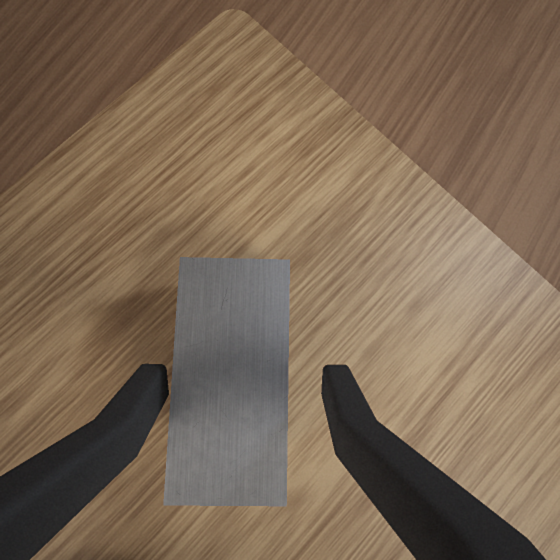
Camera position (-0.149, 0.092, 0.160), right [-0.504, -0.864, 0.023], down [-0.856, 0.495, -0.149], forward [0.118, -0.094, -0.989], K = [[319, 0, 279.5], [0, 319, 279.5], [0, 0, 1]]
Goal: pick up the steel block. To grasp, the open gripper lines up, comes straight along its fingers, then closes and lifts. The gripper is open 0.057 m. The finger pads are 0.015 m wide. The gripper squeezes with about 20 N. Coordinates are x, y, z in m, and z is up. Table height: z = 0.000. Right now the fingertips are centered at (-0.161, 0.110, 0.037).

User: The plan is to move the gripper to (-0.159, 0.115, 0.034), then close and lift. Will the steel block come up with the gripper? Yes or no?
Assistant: Yes
